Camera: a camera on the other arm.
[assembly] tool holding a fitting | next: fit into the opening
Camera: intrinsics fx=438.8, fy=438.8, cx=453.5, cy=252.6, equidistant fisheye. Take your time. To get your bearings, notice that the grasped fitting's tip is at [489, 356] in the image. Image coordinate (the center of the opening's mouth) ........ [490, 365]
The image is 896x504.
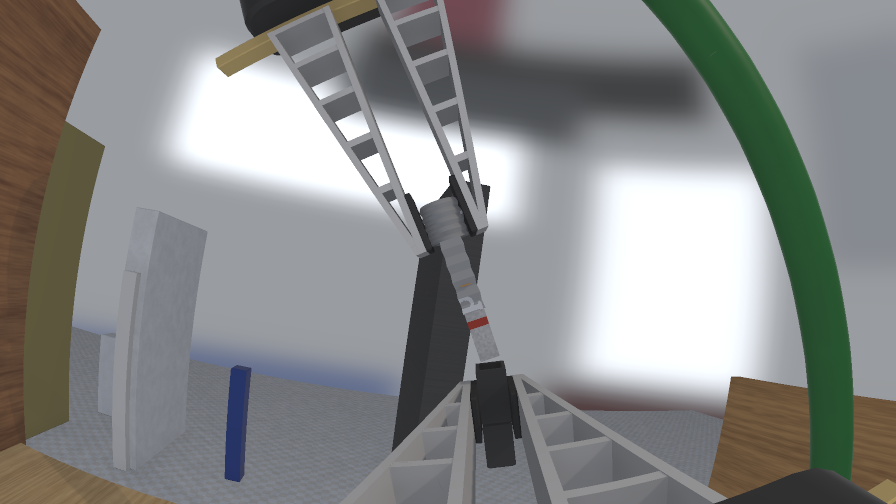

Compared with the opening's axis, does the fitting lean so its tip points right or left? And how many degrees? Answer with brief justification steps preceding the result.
Tip at [489, 356]
50 mm back along its center line: [445, 226]
If it were straight, that would be at [471, 220]
The difference has a component of 27.2 px left
At about 2.77 px/mm, that's 27.2 / 2.77 = 9.8 mm
Its back end leans asin(9.8 / 50) = 11° that way, so its tip points right
=> 11 deg right

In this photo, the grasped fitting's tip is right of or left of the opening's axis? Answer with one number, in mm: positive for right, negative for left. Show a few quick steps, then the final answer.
Tip at [489, 356], opening at [490, 365]
Gap along the axis ≈ 3.1 mm
Pushed straight in, it lands at [490, 364]
Its miss has a component of 0.4 px right
Scale that way ≈ 2.76 px/mm
Offset = 0.4 / 2.76 = 0.1 mm
=> 0.1

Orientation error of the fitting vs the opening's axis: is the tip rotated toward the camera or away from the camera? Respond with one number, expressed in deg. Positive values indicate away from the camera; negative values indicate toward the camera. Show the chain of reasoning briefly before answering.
If it were straight, the fitting would be seen about 79° from end-on
It's seen about 77° from end-on
Its back end leans 79 - 77 = 2° toward the camera, so its tip points away from the camera
=> 2

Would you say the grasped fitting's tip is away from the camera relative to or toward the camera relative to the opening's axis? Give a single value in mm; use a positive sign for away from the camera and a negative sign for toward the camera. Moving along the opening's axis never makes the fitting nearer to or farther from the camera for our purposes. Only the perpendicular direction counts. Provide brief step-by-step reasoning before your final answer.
Tip at [489, 356], opening at [490, 365]
Gap along the axis ≈ 3.1 mm
Pushed straight in, it lands at [490, 364]
Its miss has a component of 1.3 px away from the camera
Scale that way ≈ 0.58 px/mm
Offset = 1.3 / 0.58 = 2.2 mm
=> 2.2

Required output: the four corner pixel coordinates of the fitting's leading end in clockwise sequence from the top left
[479, 356], [496, 350], [499, 355], [481, 362]

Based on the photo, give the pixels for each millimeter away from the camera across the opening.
0.6

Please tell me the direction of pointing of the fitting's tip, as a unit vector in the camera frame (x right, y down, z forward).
[0.32, 0.95, -0.02]

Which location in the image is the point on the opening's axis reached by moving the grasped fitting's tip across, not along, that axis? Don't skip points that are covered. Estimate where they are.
[489, 357]
